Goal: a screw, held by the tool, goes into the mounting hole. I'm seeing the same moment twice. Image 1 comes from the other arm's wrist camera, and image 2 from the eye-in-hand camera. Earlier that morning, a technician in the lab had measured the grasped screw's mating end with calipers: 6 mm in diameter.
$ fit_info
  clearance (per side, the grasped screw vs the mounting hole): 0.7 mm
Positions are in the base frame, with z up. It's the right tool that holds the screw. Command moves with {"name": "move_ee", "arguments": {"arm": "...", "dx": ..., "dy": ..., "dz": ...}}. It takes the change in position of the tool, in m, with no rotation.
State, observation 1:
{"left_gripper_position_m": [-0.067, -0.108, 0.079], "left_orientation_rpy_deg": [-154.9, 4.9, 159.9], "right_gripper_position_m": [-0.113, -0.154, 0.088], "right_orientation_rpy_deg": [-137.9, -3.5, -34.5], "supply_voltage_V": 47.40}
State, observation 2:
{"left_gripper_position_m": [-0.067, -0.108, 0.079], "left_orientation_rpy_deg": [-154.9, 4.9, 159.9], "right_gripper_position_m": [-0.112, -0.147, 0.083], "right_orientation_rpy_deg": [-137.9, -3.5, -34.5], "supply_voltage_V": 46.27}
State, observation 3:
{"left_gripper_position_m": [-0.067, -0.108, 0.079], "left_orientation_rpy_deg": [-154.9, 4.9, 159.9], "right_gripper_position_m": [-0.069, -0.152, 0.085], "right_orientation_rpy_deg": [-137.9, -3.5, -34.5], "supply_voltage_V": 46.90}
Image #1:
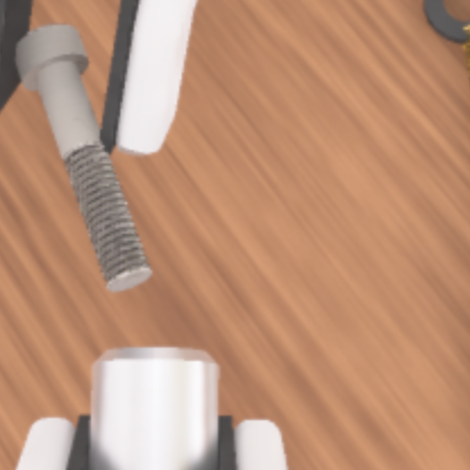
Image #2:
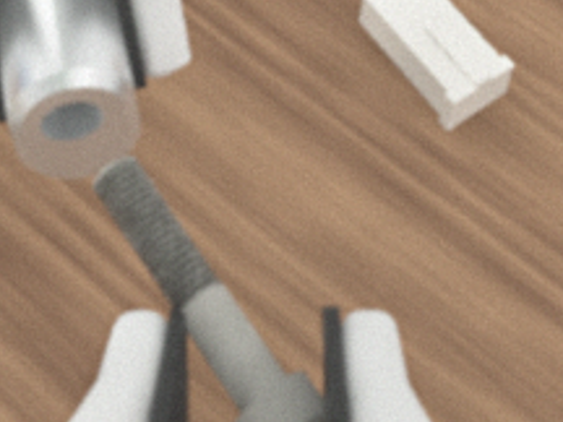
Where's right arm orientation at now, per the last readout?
[-137.9, -3.5, -34.5]
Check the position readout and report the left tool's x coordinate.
-0.067 m
